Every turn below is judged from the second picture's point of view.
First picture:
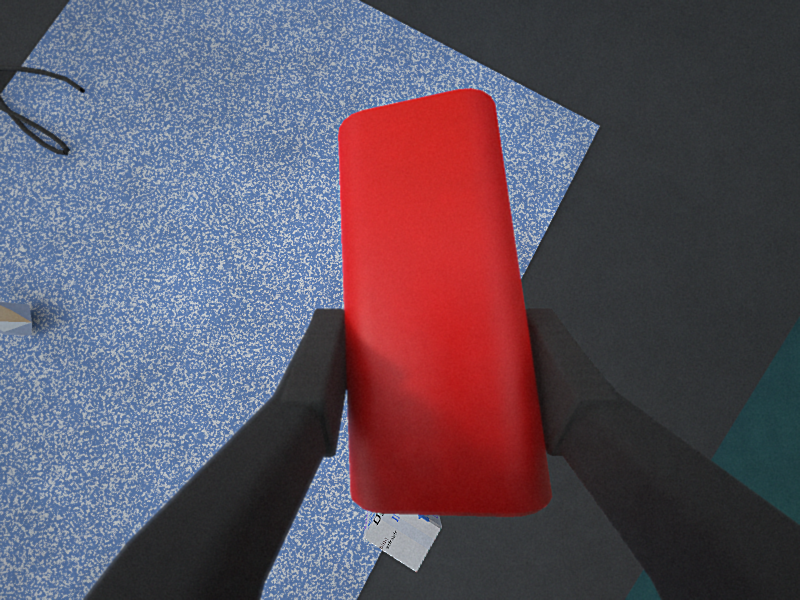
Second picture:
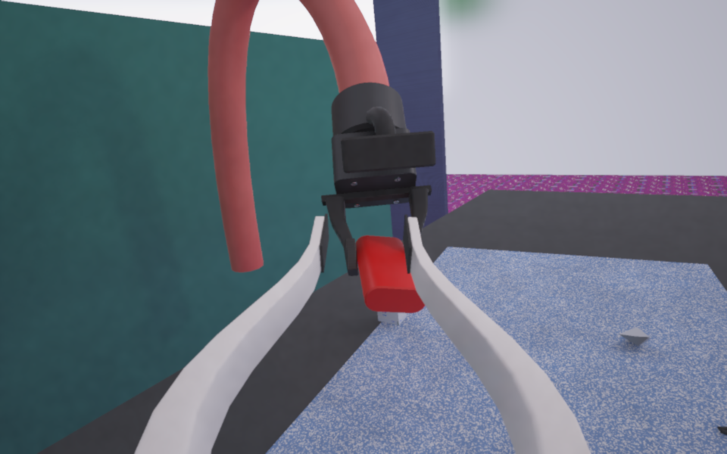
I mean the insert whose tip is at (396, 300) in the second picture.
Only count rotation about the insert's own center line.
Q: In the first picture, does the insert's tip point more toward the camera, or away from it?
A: away
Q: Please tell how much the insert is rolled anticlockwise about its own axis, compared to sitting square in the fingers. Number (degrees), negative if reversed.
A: -12
